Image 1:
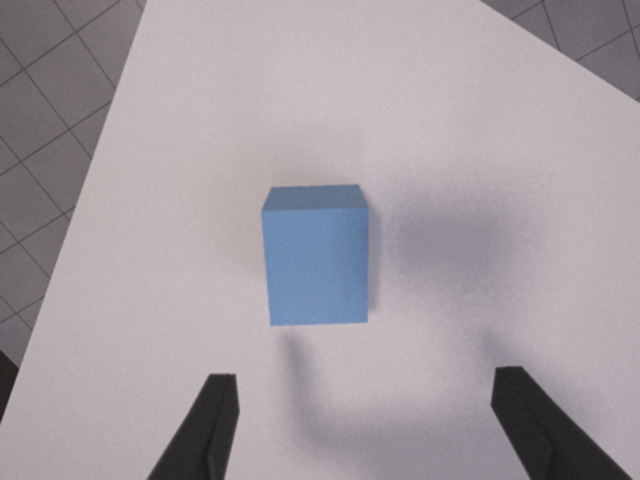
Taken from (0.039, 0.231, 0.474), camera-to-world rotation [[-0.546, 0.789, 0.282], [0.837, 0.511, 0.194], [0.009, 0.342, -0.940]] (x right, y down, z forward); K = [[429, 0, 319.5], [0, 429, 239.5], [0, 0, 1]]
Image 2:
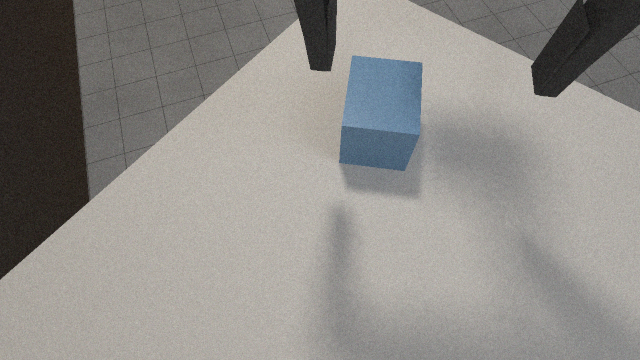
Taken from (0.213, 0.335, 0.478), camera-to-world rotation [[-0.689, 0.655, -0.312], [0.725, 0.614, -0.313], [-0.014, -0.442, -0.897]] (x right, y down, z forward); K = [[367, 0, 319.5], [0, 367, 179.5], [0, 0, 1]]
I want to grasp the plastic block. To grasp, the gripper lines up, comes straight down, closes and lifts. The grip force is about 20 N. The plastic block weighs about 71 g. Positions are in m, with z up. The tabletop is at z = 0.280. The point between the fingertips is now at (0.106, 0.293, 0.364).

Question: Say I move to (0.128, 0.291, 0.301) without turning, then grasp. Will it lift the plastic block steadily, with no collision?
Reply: No.

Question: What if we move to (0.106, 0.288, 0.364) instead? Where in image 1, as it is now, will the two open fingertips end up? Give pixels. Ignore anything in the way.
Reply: (225, 386) and (481, 379)

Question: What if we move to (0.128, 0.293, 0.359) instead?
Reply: (209, 427) and (444, 421)

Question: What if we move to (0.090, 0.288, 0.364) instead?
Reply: (250, 346) and (515, 339)

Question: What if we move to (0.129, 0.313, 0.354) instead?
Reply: (261, 444) and (484, 438)
